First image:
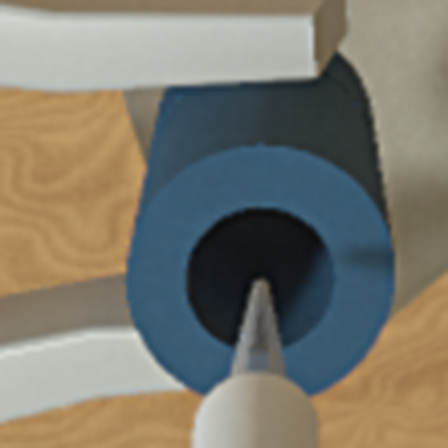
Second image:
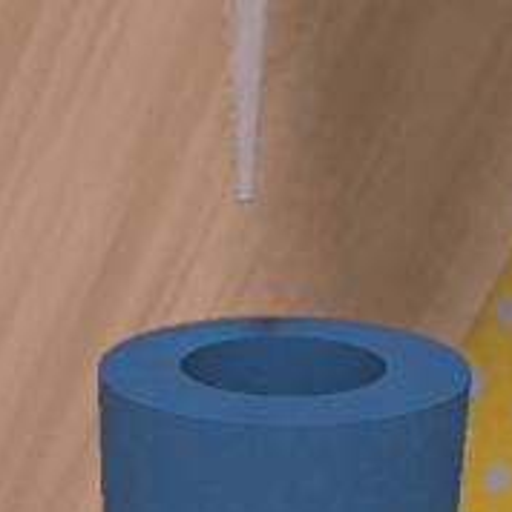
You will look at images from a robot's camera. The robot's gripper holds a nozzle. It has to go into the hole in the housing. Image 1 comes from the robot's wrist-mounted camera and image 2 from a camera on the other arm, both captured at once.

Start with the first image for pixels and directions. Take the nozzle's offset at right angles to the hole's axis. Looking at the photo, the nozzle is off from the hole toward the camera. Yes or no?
Yes

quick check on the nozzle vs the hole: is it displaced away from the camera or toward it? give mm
toward the camera, 2.9 mm
